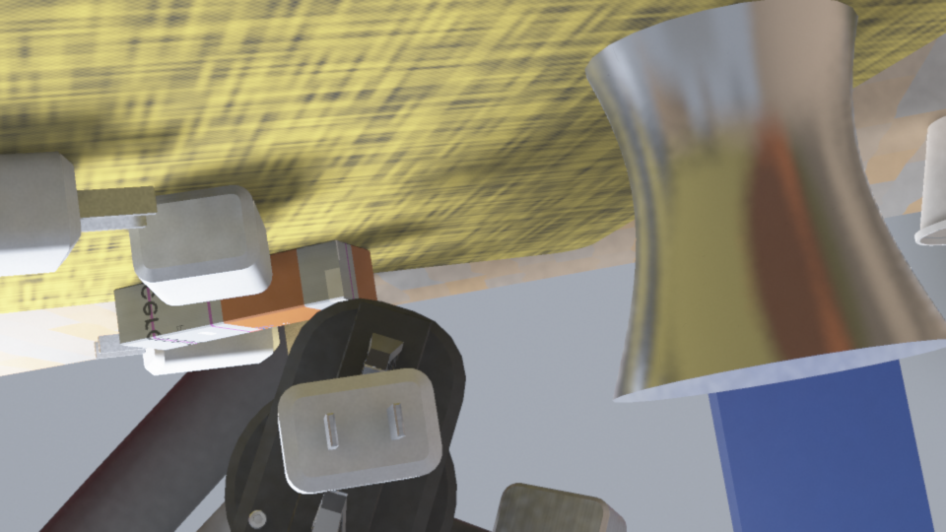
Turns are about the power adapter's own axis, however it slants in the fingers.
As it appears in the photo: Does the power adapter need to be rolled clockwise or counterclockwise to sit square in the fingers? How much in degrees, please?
26° clockwise
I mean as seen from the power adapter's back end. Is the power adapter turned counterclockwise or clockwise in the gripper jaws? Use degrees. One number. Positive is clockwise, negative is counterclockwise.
26
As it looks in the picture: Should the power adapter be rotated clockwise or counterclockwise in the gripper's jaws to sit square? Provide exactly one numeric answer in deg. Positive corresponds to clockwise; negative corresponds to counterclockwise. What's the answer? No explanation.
26
